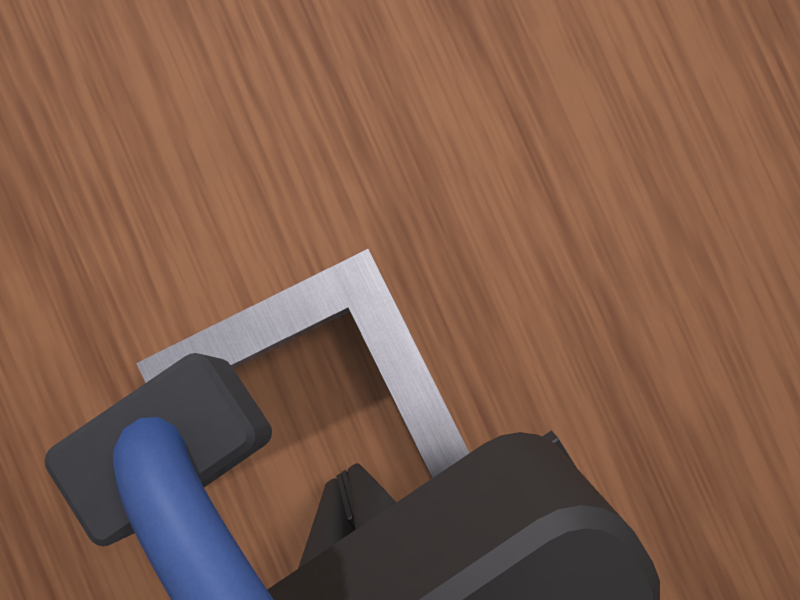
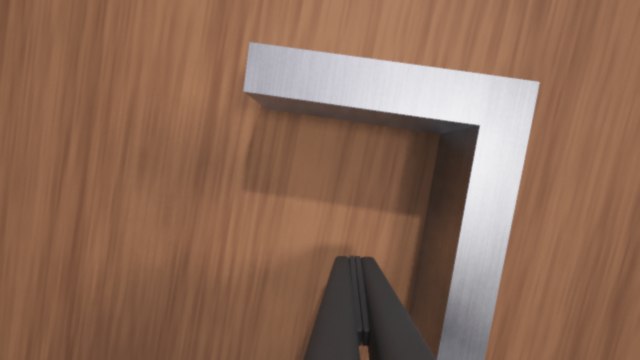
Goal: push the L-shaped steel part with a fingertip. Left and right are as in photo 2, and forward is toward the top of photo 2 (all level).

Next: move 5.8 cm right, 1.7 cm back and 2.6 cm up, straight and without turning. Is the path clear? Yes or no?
No

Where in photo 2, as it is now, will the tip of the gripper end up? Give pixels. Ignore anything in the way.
[565, 352]

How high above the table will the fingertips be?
4.1 cm

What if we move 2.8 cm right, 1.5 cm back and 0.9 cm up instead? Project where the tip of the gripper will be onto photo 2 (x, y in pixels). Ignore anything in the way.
[436, 314]
